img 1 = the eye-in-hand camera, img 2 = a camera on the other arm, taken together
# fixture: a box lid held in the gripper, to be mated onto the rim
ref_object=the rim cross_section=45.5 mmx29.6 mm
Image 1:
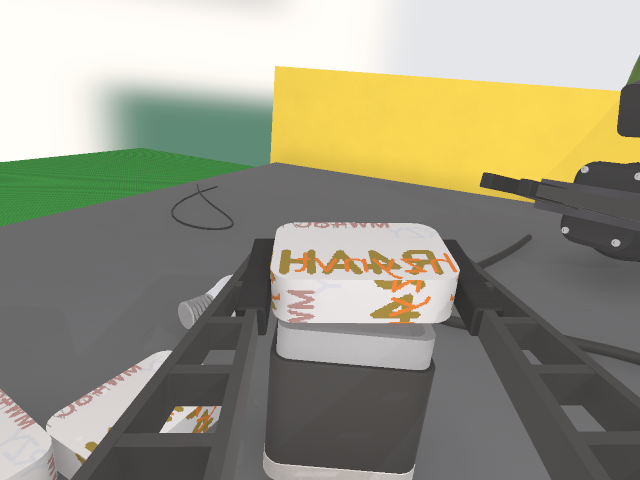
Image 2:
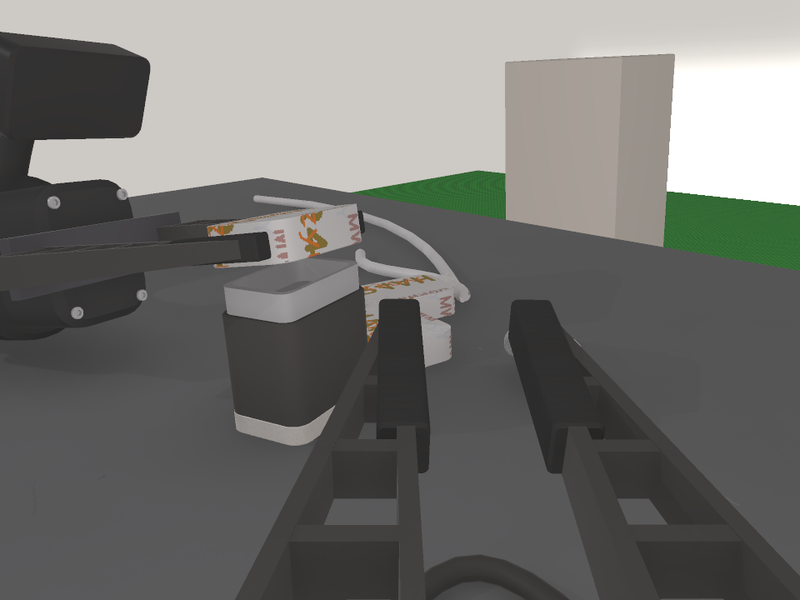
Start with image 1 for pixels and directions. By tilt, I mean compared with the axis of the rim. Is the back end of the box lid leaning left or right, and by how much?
Left, 3°

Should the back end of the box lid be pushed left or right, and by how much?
Right, 3°

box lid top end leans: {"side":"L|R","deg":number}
{"side":"L","deg":3}

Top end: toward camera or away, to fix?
away

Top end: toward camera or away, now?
toward

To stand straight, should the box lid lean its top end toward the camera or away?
away

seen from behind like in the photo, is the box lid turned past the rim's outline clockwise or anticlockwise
anticlockwise
